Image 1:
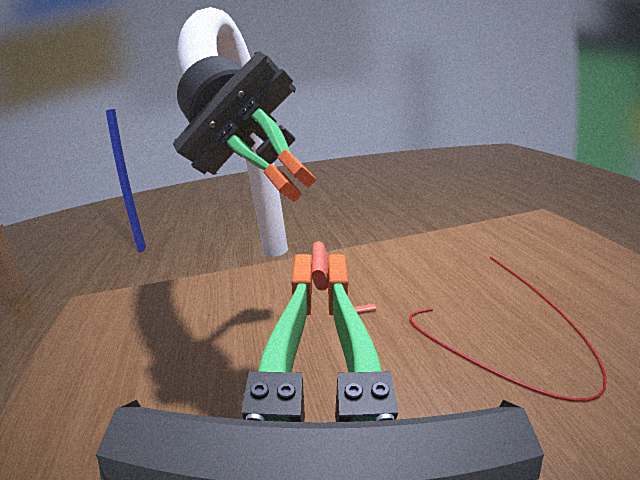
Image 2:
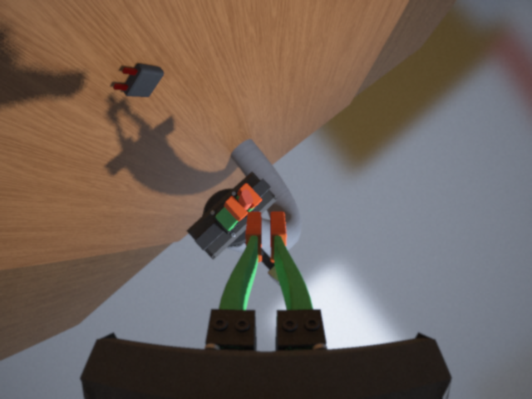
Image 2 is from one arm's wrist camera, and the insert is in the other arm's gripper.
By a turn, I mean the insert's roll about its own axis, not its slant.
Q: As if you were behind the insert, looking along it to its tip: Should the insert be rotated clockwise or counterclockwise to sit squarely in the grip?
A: Clockwise
